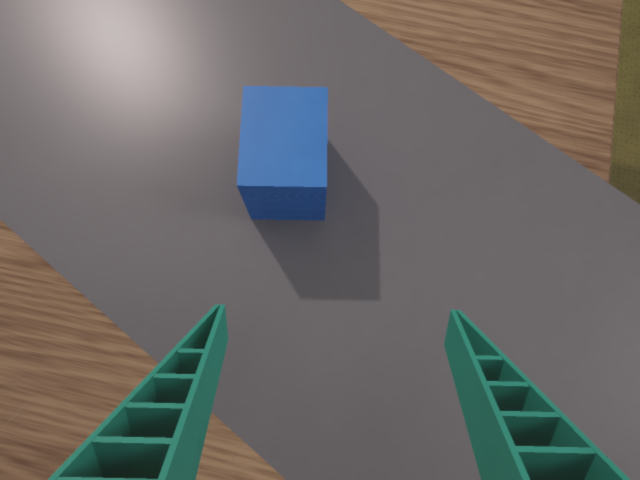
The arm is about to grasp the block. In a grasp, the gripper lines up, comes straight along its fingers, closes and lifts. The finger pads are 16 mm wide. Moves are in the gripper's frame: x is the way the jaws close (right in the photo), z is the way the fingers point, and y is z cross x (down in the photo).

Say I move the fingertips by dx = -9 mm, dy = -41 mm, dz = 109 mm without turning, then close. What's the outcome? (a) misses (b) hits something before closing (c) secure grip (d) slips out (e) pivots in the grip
c

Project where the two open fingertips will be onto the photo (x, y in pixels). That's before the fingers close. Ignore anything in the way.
(241, 118) and (393, 122)

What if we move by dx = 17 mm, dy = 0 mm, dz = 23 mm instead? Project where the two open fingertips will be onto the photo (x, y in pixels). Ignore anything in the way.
(281, 285) and (478, 290)

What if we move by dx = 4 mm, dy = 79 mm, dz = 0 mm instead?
(249, 466) and (427, 470)

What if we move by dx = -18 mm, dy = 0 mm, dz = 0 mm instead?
(174, 321) and (394, 326)
